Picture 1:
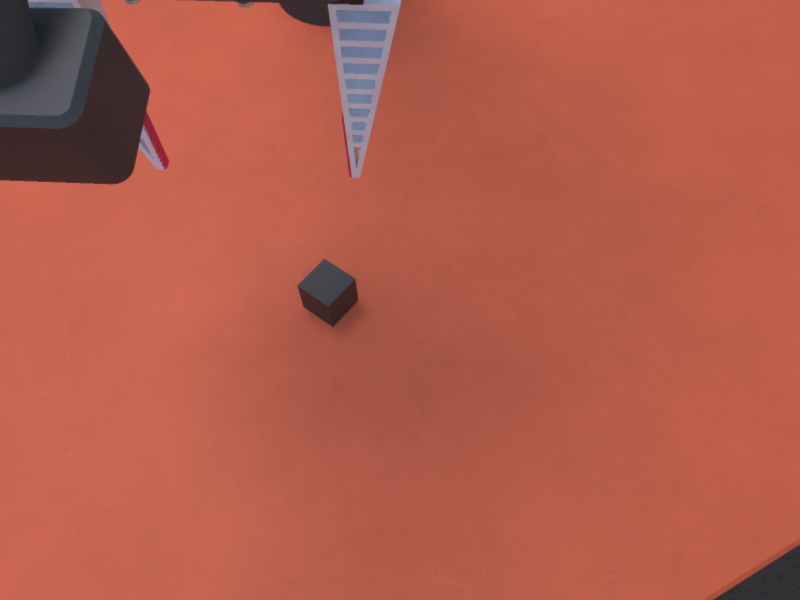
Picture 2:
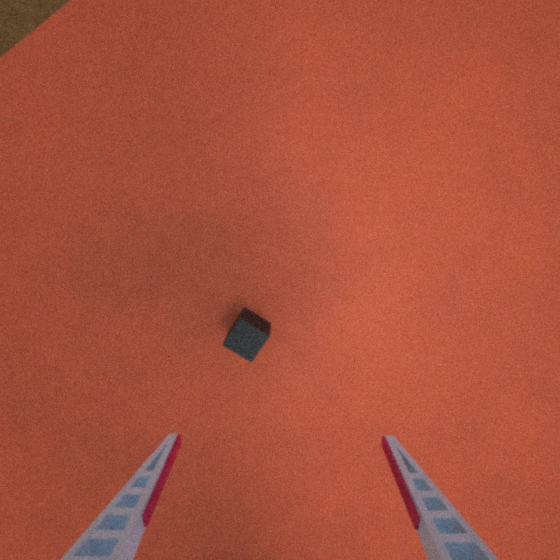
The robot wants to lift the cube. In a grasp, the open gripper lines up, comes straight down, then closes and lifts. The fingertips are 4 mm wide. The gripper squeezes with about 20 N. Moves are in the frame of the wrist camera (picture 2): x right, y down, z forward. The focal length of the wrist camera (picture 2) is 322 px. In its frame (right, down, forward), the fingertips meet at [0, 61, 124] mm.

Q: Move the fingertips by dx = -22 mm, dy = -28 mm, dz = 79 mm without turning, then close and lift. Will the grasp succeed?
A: Yes
